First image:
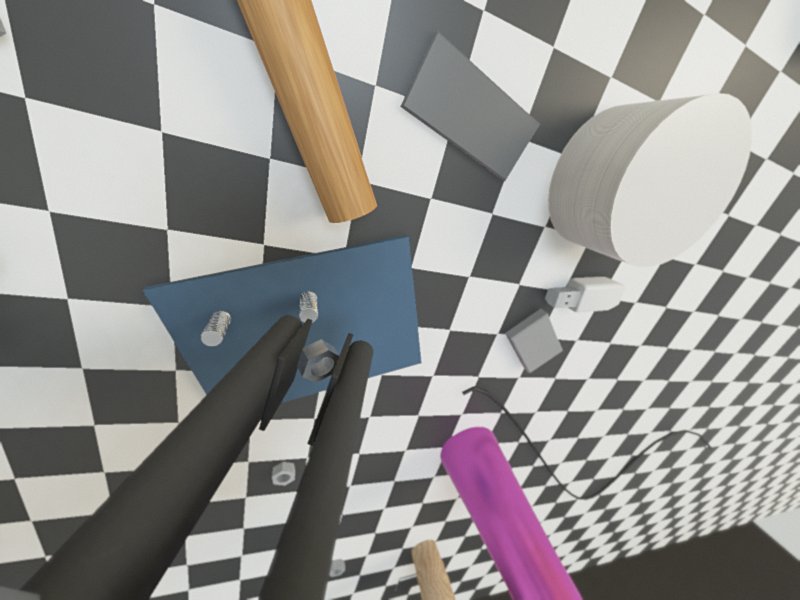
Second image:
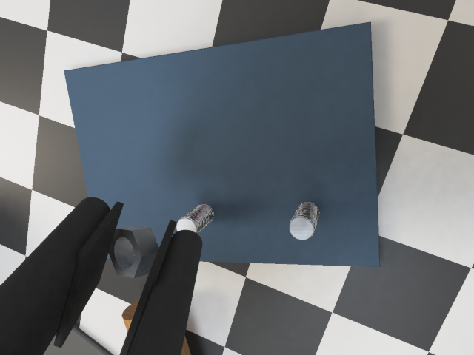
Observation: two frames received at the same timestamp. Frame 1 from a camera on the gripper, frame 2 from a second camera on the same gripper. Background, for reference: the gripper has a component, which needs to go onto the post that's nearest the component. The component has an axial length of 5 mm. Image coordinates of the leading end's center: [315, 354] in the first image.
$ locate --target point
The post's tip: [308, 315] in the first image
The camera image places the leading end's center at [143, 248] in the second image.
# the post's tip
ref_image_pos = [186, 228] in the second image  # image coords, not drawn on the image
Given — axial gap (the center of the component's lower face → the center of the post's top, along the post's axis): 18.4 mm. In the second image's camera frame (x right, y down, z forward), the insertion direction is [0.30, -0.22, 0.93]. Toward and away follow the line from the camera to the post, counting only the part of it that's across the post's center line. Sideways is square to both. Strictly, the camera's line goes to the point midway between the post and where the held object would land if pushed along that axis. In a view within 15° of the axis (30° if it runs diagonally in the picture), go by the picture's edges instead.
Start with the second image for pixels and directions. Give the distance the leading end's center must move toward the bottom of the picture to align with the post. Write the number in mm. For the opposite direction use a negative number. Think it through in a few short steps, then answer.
Leading end at [143, 248], post at [186, 228]
Gap along the axis ≈ 18.4 mm
Pushed straight on, it lands at [181, 220]
Its miss has a component of 9.8 px toward the top of the picture
Scale that way ≈ 3.88 px/mm
Offset = 9.8 / 3.88 = 2.5 mm
Answer: +2.5

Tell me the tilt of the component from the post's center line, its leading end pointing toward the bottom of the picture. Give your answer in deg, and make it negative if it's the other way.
+19

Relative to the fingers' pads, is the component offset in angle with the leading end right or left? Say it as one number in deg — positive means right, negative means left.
+39

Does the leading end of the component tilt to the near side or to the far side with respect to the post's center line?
near side
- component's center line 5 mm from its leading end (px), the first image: [322, 366]
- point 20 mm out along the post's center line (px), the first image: [309, 352]
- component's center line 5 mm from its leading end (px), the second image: [124, 252]
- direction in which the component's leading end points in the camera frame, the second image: [0.59, -0.05, 0.80]
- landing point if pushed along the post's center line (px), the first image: [313, 321]

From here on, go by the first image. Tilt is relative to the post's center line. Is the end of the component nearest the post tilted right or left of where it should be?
left

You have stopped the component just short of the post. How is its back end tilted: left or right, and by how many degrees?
Right, 20°
